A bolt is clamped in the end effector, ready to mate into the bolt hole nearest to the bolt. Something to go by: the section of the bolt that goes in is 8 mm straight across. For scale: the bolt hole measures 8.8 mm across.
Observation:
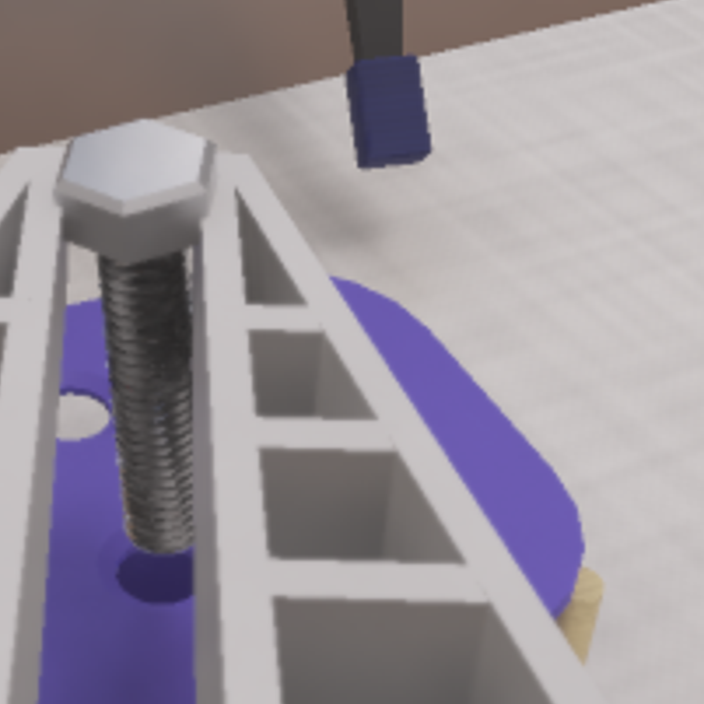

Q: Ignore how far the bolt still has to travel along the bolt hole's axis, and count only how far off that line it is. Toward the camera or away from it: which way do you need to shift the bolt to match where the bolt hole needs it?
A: Away
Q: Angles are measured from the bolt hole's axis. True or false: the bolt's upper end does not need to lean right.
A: false
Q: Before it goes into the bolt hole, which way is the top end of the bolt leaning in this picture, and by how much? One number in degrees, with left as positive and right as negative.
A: 6°
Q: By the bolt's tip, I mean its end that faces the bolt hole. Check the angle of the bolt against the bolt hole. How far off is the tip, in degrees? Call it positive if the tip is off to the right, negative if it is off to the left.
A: +6°
